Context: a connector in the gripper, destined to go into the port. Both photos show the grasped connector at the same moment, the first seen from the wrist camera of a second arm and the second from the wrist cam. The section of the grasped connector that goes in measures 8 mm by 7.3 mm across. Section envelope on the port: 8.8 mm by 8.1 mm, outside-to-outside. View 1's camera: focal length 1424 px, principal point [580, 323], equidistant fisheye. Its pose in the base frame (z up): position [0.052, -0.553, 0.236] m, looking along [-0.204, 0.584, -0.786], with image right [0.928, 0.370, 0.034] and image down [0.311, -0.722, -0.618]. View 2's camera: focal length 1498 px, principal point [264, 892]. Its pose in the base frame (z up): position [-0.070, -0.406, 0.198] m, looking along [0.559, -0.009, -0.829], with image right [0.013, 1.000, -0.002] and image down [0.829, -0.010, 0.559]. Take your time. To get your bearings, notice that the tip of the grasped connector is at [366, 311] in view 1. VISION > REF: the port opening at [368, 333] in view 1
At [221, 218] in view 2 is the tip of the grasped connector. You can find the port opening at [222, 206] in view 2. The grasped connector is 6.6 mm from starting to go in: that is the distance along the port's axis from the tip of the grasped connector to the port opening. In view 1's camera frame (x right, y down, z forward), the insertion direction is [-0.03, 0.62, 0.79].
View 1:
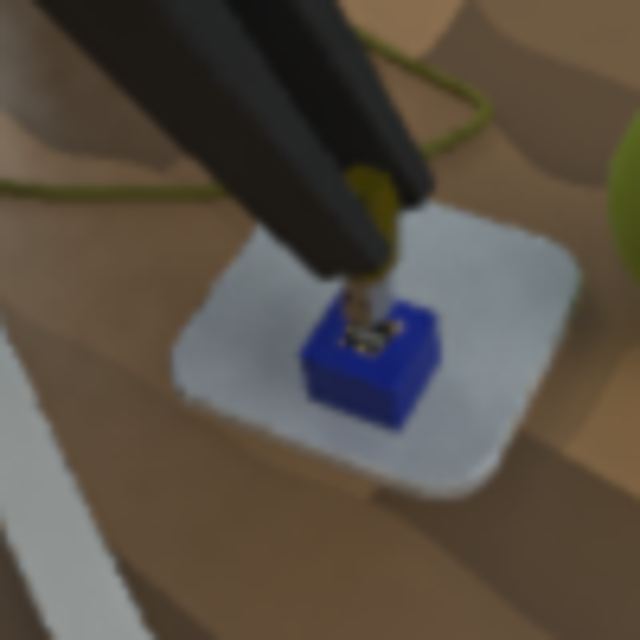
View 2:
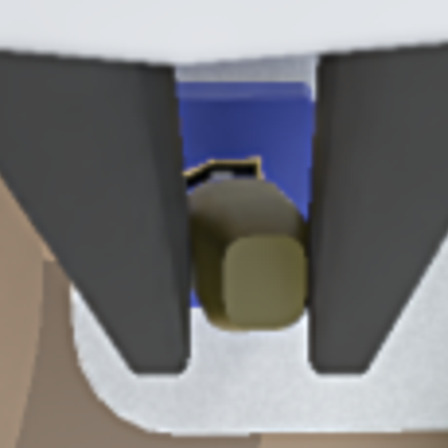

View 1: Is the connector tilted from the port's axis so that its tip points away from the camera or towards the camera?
towards
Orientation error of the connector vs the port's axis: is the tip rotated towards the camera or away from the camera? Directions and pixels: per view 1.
towards
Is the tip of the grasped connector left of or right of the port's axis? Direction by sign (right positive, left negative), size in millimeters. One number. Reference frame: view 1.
0.0
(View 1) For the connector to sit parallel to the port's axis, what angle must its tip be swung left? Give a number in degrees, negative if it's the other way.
-5
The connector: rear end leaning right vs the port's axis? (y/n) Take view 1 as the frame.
yes
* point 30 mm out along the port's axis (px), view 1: [354, 228]
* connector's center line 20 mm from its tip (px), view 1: [364, 230]
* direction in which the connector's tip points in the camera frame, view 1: [-0.09, 0.72, 0.69]
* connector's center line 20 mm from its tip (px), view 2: [247, 257]
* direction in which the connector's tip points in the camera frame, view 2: [-0.15, -0.55, 0.82]
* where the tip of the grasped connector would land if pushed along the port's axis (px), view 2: [222, 206]
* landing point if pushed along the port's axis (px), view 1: [368, 333]
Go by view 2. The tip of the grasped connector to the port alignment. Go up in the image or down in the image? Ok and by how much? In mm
0.0 mm
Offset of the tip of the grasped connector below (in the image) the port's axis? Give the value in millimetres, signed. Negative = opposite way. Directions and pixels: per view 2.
0.0
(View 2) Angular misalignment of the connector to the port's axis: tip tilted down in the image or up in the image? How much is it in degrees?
0 degrees
